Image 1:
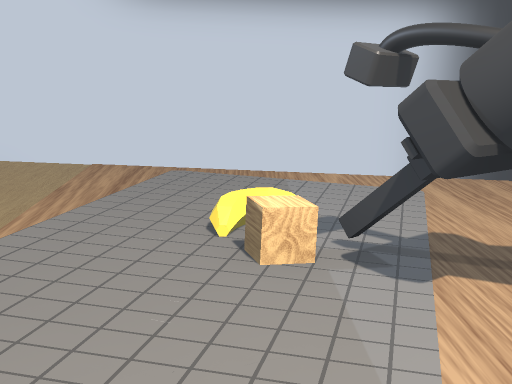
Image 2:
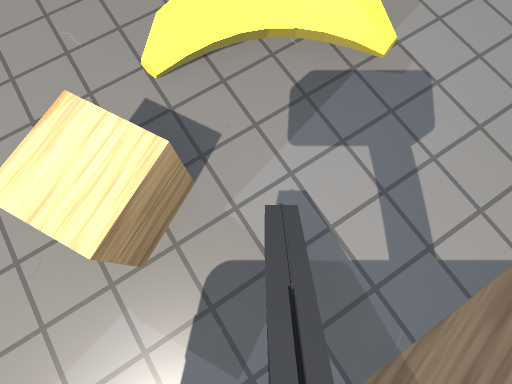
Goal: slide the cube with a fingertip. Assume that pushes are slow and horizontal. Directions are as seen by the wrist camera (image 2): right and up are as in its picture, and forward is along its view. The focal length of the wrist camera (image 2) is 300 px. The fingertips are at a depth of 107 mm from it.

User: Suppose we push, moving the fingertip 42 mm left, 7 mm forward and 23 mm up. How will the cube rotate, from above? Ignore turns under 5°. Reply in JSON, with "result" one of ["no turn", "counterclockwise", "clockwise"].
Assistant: {"result": "counterclockwise"}

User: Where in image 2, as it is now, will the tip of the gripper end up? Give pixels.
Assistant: (168, 159)

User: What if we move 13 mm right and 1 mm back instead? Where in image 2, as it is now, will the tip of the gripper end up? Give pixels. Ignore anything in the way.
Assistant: (316, 222)

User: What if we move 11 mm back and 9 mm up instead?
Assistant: (282, 196)

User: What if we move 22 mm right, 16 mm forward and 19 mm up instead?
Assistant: (331, 172)

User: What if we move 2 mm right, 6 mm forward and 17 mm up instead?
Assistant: (283, 175)

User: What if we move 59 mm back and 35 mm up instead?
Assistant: (310, 42)

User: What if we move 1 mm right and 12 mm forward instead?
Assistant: (281, 219)
